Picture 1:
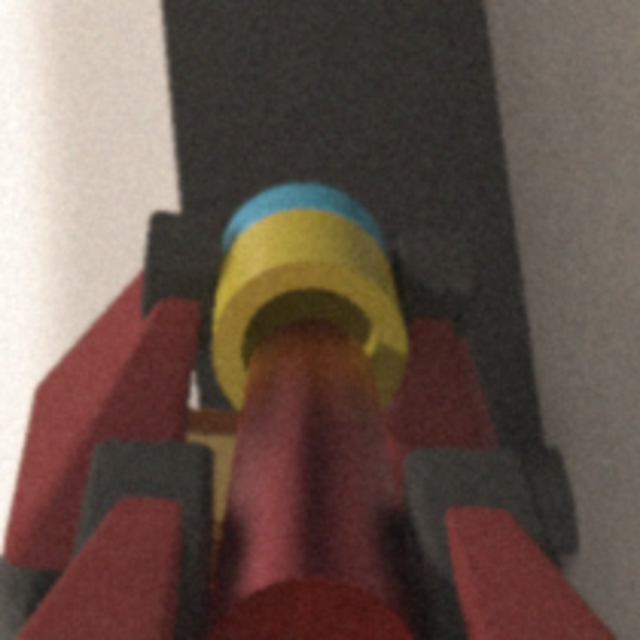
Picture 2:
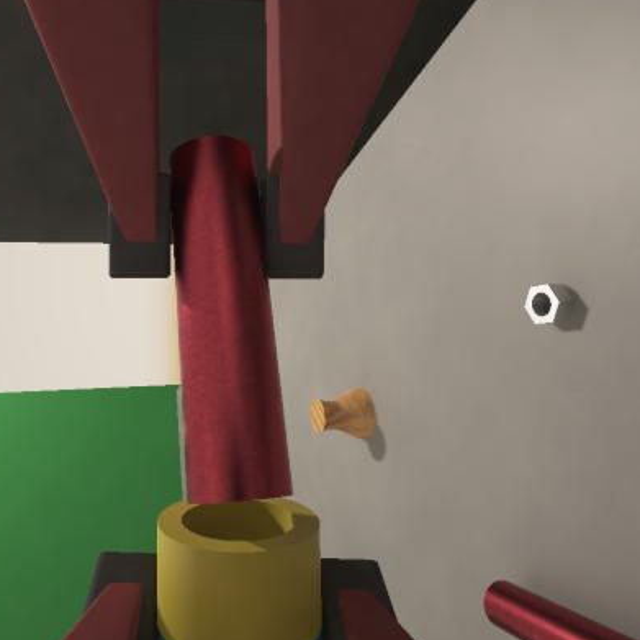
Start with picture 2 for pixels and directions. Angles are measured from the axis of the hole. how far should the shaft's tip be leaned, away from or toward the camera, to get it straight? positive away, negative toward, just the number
+15°

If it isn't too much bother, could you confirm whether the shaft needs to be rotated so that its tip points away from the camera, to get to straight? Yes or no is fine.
Yes

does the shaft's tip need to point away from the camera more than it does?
yes

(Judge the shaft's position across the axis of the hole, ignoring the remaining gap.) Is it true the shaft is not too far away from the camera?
Yes

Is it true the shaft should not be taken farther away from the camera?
No

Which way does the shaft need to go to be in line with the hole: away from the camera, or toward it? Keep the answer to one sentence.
It needs to go away from the camera.

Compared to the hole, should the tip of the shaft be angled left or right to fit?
Left.

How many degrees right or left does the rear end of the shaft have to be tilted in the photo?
5° right.
